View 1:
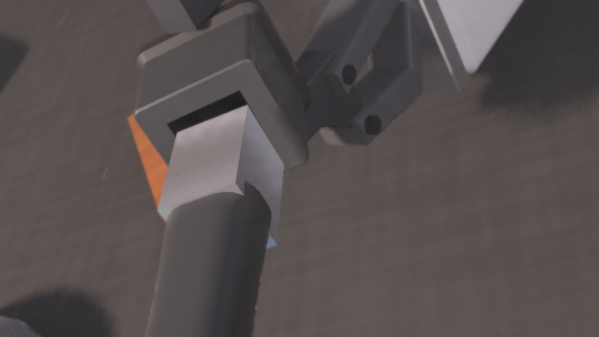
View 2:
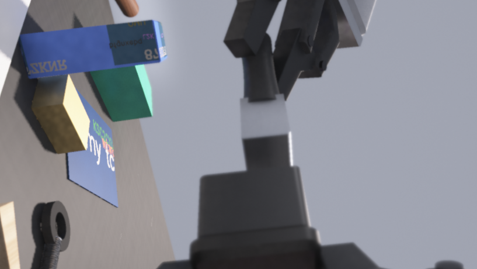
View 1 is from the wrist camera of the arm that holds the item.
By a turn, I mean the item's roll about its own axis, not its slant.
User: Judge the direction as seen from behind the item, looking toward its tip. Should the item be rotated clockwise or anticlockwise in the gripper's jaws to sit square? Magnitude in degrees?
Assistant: clockwise, 24 degrees
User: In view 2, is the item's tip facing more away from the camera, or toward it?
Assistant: toward
